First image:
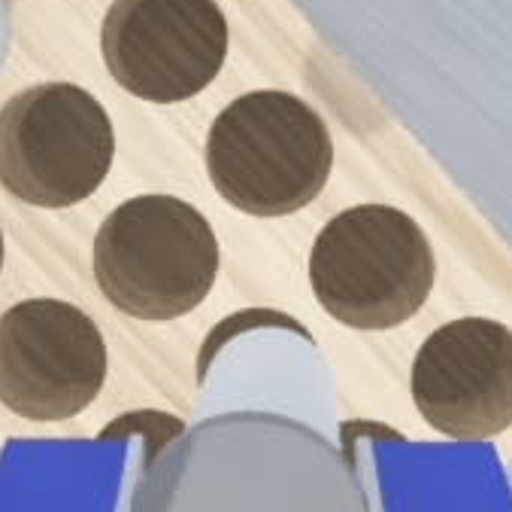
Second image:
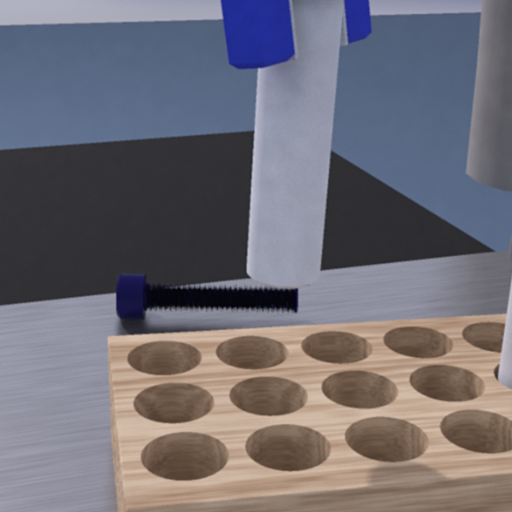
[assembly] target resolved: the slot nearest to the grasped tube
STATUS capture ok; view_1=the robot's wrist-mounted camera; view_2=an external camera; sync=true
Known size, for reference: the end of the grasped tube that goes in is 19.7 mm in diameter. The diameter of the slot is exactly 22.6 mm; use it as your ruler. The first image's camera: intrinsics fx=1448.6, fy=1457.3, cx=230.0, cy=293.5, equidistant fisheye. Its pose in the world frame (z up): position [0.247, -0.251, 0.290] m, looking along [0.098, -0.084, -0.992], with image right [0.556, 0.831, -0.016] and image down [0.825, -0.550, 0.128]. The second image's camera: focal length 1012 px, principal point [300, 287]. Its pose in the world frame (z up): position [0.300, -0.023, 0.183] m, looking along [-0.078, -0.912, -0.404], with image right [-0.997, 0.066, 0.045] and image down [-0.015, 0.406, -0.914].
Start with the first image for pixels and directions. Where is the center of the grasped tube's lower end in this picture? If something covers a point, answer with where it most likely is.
[269, 391]
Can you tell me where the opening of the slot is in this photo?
[259, 370]
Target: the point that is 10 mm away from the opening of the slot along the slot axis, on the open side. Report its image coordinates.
[259, 380]
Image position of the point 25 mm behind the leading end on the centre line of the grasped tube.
[264, 425]
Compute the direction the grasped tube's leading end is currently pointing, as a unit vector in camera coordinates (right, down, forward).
[0.05, -0.12, 0.99]
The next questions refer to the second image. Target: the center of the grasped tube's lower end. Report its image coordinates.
[283, 275]
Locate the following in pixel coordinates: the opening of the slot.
[268, 395]
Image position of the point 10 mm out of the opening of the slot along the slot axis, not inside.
[269, 364]
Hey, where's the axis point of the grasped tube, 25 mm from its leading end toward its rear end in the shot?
[289, 186]
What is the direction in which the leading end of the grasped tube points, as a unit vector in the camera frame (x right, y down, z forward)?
[-0.07, 0.92, 0.38]
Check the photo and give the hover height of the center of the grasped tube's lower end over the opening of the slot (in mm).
38.9
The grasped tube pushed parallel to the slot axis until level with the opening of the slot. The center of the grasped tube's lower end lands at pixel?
[277, 401]
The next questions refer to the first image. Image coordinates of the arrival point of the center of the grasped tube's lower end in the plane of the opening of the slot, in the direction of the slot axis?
[267, 348]
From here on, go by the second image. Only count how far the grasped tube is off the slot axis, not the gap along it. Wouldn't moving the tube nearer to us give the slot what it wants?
No
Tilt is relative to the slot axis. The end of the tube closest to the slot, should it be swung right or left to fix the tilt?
It should be swung right.
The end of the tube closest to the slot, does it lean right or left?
It leans left.
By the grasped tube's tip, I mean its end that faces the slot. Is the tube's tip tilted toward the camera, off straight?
Yes.
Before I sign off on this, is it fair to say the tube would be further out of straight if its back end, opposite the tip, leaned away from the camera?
Yes
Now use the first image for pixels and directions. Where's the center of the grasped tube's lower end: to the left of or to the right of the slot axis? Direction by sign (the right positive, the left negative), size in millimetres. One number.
1.4
